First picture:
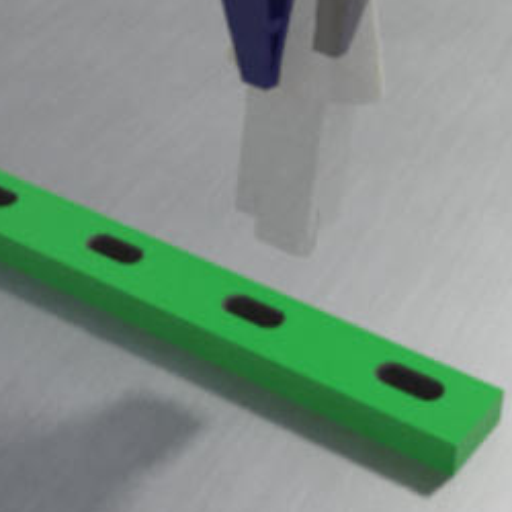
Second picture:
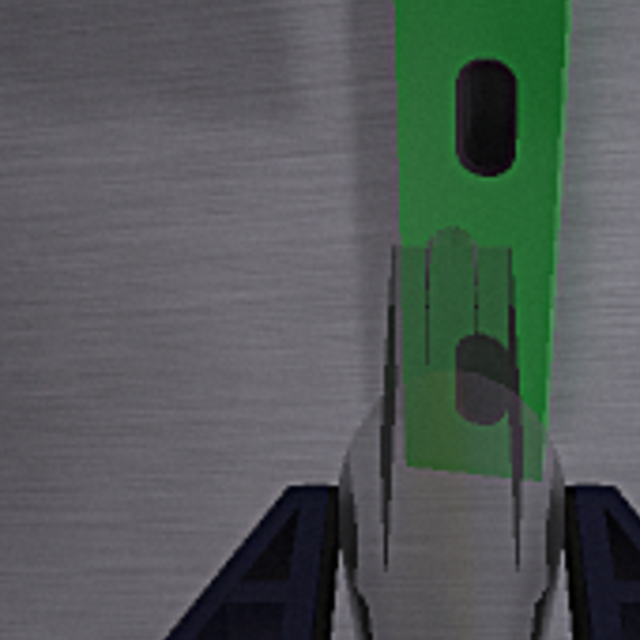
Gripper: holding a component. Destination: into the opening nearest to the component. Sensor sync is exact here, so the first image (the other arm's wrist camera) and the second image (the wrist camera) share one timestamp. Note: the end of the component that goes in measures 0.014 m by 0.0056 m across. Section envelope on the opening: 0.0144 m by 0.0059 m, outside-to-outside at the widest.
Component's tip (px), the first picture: (283, 243)
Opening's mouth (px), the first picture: (253, 311)
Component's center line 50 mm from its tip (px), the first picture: (312, 11)
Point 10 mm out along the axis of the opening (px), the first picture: (252, 275)
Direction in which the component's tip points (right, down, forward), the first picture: [-0.11, 0.84, 0.54]
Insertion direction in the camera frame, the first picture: [0.00, 0.77, 0.64]
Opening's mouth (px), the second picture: (486, 119)
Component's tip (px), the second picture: (451, 278)
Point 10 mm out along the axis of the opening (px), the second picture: (473, 159)
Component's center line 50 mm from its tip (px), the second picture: (451, 629)
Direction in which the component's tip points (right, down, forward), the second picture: [0.00, -0.61, 0.79]
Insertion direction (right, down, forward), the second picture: [0.16, -0.59, 0.79]
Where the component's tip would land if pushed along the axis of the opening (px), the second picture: (481, 179)
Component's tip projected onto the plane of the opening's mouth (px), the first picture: (283, 326)
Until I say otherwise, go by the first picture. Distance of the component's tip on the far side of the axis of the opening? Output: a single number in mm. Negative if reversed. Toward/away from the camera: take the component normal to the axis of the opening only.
-5.3
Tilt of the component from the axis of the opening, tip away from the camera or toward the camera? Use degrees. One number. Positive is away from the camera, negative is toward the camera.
-7
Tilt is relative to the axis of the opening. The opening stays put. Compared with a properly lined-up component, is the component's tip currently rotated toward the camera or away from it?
The tip is rotated 7° toward the camera.
